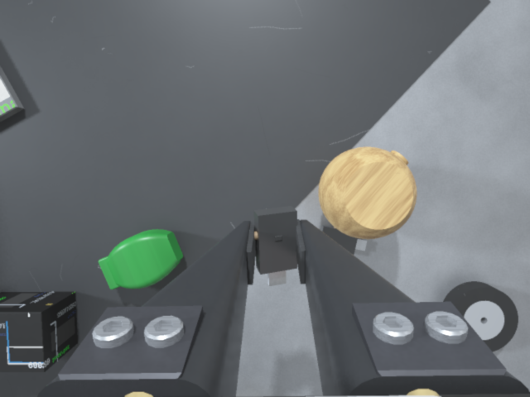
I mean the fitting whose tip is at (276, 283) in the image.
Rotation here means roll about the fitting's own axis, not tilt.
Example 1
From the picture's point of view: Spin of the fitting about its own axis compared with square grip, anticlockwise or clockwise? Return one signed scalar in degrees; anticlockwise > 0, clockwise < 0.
17
